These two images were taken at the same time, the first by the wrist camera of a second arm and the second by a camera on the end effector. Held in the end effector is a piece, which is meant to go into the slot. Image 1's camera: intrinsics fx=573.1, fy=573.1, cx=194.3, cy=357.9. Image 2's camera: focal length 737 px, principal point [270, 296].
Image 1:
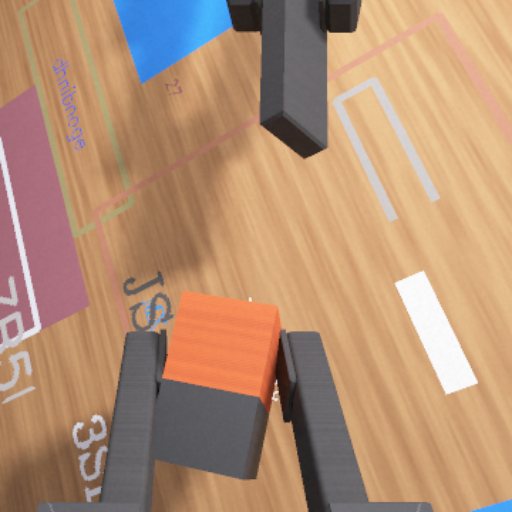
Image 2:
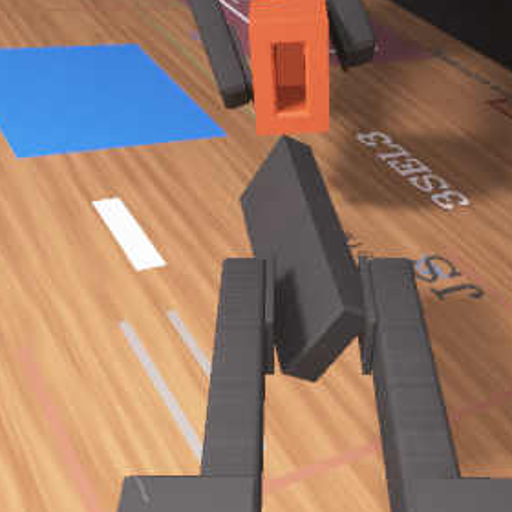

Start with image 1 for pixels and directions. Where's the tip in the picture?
[294, 138]

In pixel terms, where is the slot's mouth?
[238, 318]

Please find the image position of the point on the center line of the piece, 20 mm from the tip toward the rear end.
[294, 81]

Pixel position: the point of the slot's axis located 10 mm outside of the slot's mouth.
[245, 284]

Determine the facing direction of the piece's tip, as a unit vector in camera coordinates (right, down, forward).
[-0.06, 0.96, -0.27]

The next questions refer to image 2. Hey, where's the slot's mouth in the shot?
[290, 80]

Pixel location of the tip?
[273, 171]

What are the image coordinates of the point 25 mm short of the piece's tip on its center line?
[292, 230]

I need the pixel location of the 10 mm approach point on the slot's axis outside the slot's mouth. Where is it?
[291, 94]

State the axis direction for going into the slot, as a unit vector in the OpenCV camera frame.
[0.01, -0.64, 0.77]

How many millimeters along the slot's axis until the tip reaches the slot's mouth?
55.5 mm

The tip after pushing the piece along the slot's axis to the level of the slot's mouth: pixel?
[274, 81]

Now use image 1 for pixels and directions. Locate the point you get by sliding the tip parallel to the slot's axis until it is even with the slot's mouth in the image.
[256, 321]

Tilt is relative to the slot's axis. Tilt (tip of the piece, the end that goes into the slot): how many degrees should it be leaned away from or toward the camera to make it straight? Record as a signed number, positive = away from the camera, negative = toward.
6°

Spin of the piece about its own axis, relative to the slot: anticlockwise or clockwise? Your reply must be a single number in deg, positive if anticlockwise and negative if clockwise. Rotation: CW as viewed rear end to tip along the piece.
-35

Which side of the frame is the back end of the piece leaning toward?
Left

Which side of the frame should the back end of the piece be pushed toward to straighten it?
Right

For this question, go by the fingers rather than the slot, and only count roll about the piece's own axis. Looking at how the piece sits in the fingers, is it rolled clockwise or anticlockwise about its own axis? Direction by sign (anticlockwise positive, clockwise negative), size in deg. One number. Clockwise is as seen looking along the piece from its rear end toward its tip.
-32

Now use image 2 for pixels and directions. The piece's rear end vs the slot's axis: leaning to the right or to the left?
right

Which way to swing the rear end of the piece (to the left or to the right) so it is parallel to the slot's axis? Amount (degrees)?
10° left
